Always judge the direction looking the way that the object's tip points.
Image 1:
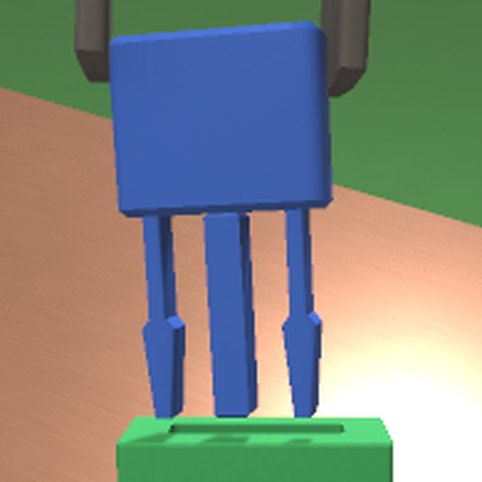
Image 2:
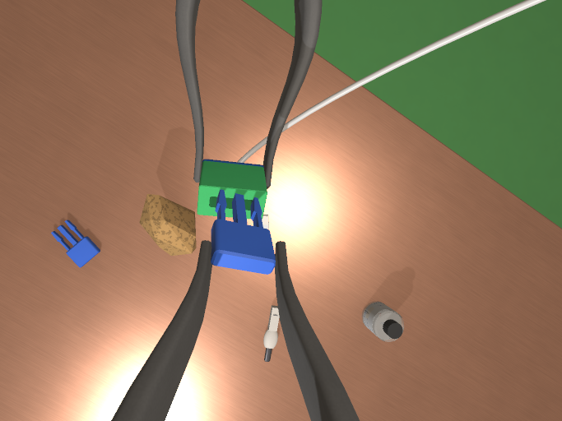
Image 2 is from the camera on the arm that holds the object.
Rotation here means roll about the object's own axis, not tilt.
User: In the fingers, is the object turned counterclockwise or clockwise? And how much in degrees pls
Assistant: Clockwise, 17.9°

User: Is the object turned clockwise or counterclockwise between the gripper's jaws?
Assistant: Clockwise
